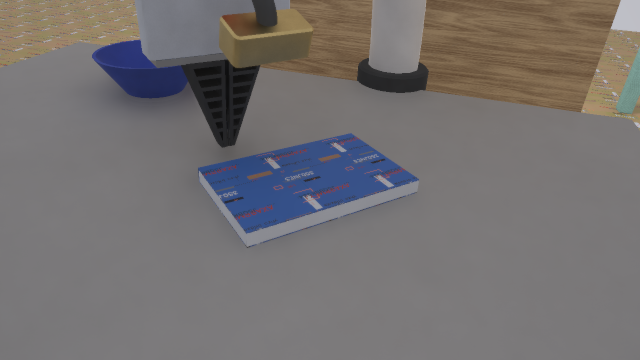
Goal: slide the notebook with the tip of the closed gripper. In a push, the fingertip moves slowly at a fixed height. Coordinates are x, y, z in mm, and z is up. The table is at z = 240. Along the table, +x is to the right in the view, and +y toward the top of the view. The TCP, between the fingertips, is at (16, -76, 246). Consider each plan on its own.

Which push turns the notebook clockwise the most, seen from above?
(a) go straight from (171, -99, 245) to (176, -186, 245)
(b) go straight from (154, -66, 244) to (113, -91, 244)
(a)

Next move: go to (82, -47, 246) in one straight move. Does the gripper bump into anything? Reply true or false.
false

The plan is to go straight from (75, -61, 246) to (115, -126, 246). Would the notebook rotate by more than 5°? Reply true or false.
true

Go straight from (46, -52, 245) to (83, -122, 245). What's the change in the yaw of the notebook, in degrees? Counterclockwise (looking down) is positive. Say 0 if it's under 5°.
0

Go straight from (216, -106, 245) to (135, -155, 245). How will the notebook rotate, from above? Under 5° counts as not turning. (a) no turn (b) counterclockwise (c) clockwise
c

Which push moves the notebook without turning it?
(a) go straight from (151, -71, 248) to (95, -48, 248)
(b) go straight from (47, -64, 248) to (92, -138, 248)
(b)

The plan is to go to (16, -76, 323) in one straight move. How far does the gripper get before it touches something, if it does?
All the way

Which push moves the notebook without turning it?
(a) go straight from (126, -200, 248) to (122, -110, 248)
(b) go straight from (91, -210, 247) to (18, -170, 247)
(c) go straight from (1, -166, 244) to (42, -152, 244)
(c)

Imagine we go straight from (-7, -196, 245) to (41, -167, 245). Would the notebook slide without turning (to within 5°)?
Yes

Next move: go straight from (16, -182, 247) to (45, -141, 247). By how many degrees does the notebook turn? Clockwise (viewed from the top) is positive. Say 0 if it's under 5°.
10
